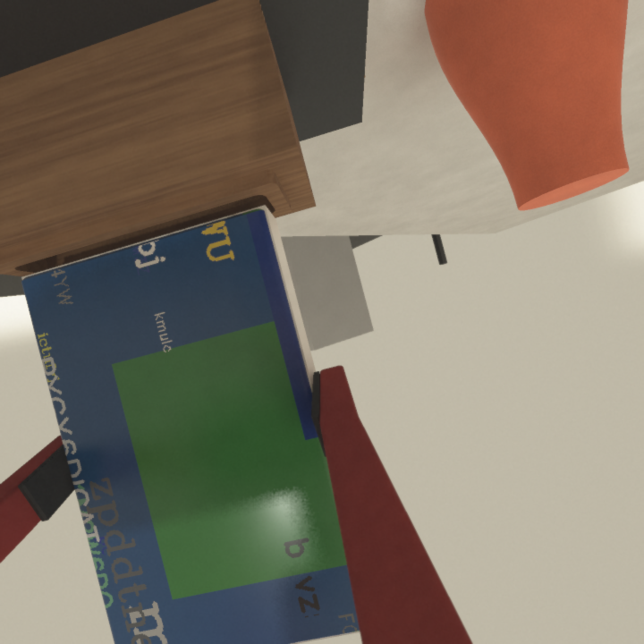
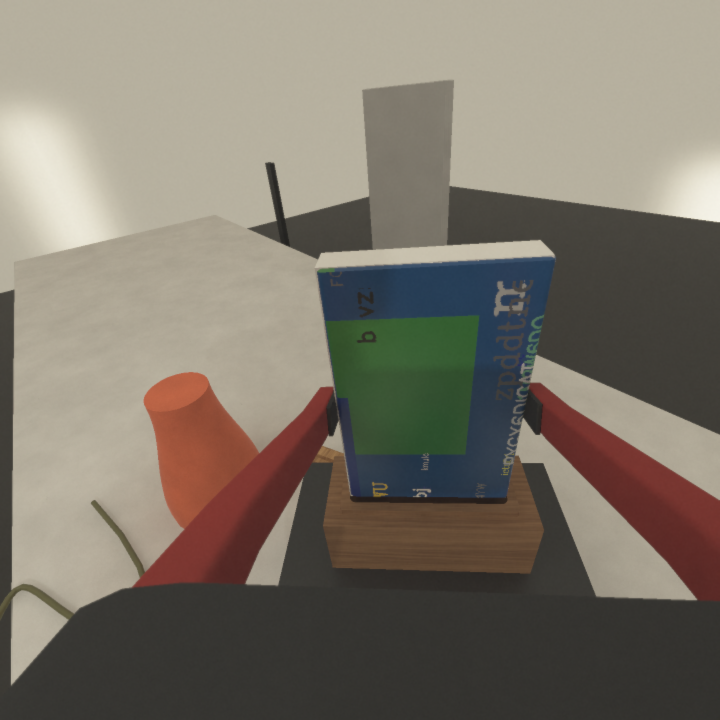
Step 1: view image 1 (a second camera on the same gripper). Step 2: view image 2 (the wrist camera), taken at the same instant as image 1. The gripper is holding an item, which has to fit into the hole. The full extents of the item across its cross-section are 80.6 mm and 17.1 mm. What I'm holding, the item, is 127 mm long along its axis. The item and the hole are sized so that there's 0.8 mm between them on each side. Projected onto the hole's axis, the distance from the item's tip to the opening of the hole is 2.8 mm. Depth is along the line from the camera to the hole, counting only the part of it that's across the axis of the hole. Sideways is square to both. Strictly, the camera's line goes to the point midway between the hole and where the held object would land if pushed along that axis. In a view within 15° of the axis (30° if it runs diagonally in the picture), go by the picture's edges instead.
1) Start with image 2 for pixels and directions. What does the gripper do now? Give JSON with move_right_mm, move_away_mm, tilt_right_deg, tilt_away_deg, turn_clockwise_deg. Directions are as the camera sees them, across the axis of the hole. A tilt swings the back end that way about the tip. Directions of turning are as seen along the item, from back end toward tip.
{"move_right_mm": 0.0, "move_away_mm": 0.0, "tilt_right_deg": 0, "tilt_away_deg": 0, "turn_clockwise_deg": 0}
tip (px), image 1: [152, 247]
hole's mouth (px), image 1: [149, 239]
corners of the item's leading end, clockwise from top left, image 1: [20, 277], [263, 205], [274, 219], [60, 282]
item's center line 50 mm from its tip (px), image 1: [191, 397]
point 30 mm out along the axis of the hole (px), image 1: [173, 329]
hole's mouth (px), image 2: [426, 488]
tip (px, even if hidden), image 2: [426, 484]
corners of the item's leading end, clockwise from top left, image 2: [353, 473], [499, 473], [506, 497], [351, 496]
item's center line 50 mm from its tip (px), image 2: [427, 415]
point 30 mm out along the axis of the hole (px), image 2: [426, 449]
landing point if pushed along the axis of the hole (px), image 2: [426, 488]
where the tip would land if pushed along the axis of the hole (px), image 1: [149, 239]
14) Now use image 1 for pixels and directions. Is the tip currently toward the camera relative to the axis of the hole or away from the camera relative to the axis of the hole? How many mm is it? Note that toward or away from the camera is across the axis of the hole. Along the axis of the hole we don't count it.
0 mm
